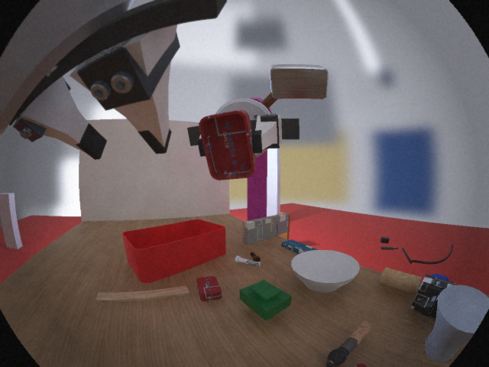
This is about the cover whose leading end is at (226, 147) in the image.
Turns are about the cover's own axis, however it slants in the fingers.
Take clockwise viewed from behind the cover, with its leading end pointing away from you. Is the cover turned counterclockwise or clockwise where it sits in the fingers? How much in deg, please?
clockwise, 3°

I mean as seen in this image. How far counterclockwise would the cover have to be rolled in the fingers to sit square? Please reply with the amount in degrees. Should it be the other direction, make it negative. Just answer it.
-3
